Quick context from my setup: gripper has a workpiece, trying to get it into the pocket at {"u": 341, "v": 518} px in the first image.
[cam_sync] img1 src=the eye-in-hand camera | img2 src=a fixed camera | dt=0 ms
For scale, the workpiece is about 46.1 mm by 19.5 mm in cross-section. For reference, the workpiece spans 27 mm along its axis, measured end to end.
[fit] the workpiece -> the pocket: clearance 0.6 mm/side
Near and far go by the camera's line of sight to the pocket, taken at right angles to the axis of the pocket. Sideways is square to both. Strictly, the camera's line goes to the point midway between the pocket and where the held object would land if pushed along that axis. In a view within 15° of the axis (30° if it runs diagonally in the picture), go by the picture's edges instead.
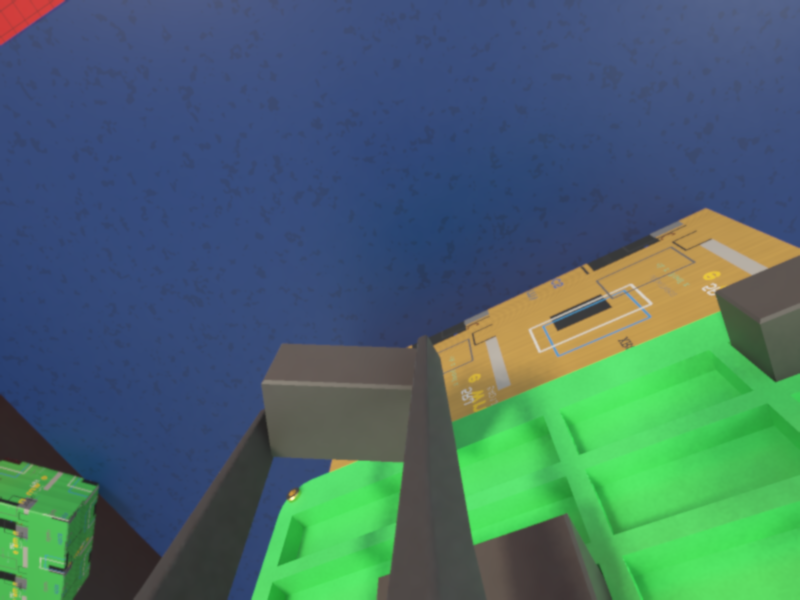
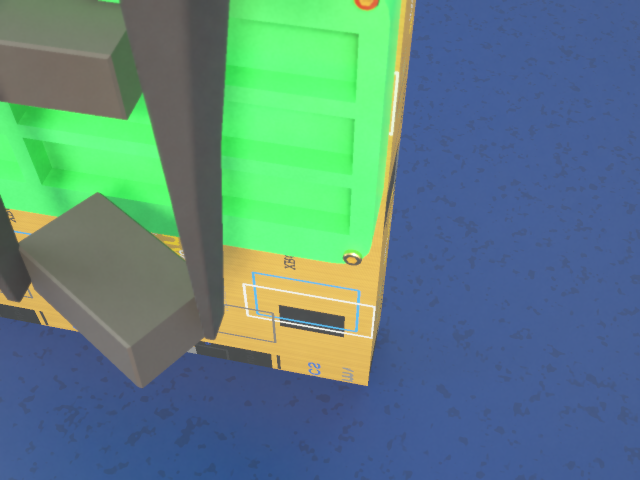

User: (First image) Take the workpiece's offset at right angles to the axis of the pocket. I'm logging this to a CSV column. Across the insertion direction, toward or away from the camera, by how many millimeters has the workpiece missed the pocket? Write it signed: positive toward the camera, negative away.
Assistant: 15.7
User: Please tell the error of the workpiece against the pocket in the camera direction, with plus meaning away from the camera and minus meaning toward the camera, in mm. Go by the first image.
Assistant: -15.7 mm
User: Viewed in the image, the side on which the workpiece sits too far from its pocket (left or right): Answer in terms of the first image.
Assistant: Right
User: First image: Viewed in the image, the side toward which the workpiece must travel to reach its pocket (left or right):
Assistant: Left
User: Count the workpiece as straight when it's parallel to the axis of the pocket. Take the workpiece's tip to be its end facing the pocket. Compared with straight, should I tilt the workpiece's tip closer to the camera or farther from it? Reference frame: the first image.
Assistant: Closer to the camera.
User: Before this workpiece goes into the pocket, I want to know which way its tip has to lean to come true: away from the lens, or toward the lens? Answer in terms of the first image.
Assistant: Toward the lens
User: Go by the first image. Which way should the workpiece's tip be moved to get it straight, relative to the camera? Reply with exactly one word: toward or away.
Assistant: toward
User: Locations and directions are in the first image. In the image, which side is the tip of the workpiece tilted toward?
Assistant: Left
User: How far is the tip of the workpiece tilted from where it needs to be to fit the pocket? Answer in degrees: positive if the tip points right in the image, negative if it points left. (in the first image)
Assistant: -23°
